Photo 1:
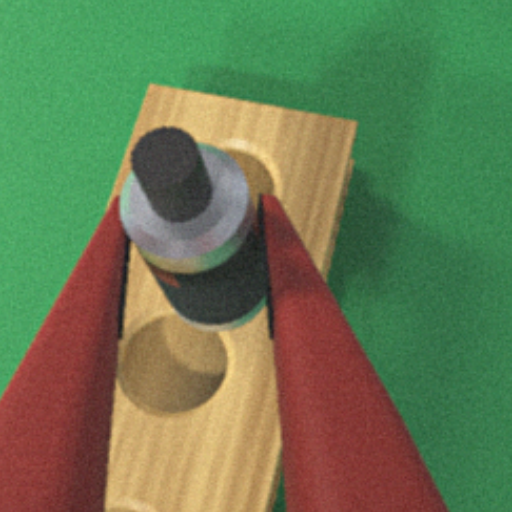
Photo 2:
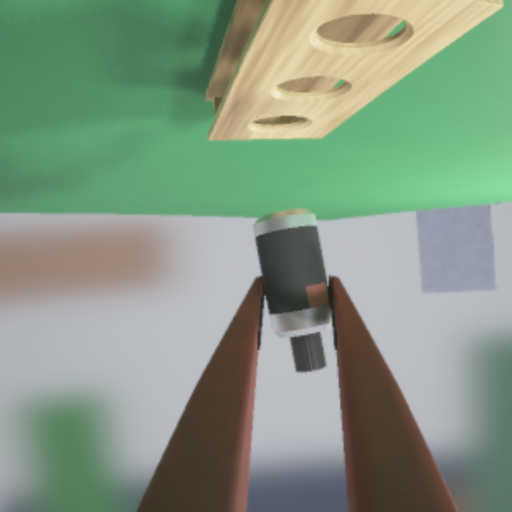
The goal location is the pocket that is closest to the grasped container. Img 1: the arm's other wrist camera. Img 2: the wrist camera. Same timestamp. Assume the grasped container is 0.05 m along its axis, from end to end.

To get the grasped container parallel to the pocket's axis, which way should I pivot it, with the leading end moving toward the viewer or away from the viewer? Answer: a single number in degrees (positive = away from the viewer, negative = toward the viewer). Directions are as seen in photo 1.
-1
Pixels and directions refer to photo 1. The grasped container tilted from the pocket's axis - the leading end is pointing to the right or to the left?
Right
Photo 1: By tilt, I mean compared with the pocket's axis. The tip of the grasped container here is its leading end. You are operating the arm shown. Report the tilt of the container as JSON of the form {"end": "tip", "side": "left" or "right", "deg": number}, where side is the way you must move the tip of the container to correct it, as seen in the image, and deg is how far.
{"end": "tip", "side": "left", "deg": 6}
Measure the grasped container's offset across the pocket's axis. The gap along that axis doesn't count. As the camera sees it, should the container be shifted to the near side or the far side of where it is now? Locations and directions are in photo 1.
the far side
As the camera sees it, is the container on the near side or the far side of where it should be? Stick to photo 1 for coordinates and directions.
the near side
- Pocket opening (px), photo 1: [174, 359]
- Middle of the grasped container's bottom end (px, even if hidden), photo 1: [221, 283]
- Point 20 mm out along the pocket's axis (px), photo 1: [165, 326]
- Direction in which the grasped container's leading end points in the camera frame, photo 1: [0.18, 0.43, 0.89]
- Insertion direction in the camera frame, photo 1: [0.08, 0.47, 0.88]
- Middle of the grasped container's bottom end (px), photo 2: [282, 214]
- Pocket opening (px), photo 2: [311, 89]
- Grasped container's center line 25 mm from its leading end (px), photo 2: [296, 291]
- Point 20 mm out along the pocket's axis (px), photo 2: [316, 147]
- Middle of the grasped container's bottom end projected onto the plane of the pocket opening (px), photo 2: [273, 92]
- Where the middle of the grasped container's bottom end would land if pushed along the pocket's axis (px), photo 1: [231, 358]
